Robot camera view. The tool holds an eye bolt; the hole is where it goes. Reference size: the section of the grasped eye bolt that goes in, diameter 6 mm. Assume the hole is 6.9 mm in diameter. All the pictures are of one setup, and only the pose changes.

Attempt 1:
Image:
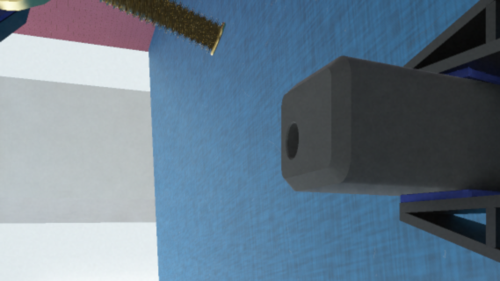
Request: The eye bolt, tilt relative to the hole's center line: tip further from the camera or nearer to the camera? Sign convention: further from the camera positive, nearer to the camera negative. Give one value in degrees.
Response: -9

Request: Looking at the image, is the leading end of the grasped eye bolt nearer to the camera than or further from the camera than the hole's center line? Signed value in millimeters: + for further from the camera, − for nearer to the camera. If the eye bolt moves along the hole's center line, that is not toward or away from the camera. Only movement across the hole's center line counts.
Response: -6

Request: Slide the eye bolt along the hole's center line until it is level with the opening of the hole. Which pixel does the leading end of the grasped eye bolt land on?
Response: (310,55)

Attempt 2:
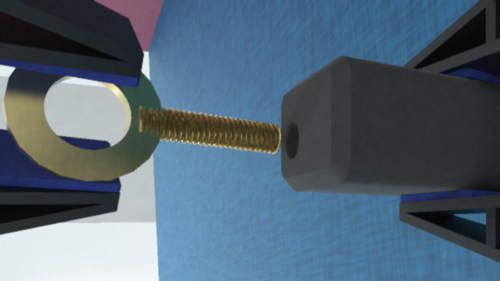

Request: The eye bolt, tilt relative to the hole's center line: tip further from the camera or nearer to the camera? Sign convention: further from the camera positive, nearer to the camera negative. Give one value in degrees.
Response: 6

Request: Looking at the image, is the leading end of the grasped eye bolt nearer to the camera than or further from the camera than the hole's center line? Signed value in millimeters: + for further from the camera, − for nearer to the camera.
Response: 4

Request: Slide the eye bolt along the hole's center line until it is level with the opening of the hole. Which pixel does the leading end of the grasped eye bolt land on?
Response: (285,140)

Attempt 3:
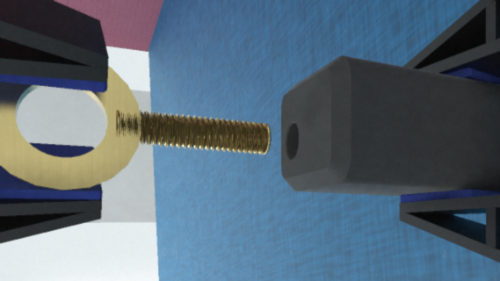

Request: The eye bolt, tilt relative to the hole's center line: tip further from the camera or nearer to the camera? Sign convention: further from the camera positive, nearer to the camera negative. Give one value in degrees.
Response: 0

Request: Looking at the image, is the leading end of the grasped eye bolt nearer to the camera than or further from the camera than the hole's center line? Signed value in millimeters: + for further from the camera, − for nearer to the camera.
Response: 0

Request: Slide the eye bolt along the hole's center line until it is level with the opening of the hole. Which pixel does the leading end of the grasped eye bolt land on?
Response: (292,141)

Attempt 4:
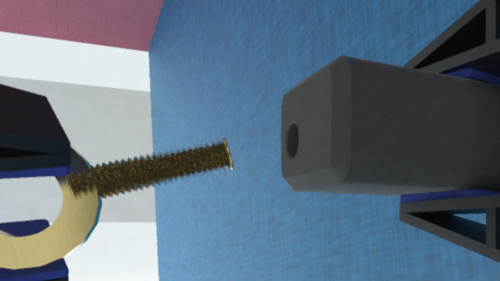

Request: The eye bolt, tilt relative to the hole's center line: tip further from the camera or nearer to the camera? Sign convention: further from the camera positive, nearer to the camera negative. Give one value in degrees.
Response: -10

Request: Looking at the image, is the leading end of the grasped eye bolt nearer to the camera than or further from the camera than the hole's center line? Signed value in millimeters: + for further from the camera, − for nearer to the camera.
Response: -4

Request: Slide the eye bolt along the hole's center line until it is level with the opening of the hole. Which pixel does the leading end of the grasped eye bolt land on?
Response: (298,158)

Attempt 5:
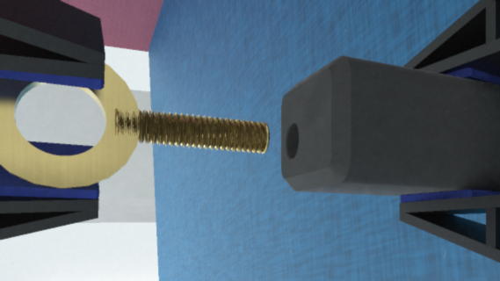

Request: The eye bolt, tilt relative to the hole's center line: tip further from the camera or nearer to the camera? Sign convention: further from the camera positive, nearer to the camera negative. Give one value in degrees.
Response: 0

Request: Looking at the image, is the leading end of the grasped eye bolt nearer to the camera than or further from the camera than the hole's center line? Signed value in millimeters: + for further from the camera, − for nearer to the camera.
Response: 0

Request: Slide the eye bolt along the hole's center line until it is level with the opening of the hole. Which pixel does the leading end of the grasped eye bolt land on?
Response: (292,140)

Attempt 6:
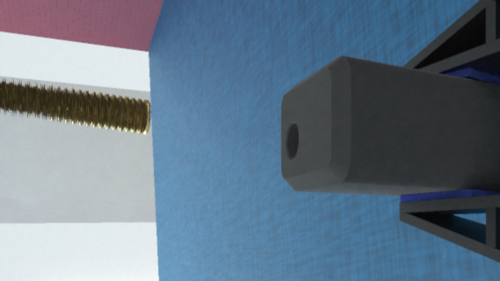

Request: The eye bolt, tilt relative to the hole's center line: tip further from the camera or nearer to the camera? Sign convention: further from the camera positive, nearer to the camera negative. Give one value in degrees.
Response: 4

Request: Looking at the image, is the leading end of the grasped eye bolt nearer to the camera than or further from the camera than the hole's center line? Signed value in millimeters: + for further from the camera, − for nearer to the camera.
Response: 0

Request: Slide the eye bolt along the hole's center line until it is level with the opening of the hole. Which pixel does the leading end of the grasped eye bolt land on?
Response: (293,132)

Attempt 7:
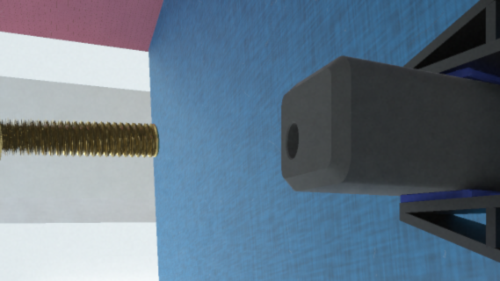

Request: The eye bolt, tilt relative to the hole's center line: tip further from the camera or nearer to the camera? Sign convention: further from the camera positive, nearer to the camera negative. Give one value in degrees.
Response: 6

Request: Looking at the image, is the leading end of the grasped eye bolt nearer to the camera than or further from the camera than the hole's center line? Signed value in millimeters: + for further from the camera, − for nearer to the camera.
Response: 1

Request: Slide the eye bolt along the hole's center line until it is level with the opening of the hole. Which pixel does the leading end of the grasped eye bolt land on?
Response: (289,151)

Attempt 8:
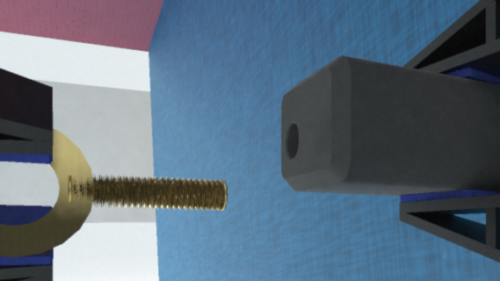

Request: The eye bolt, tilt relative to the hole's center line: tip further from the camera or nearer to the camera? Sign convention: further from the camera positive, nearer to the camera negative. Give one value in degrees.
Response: 0

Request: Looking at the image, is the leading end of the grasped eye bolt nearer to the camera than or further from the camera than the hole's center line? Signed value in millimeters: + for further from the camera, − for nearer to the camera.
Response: 3

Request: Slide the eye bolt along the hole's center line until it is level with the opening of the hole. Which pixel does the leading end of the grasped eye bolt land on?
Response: (283,197)
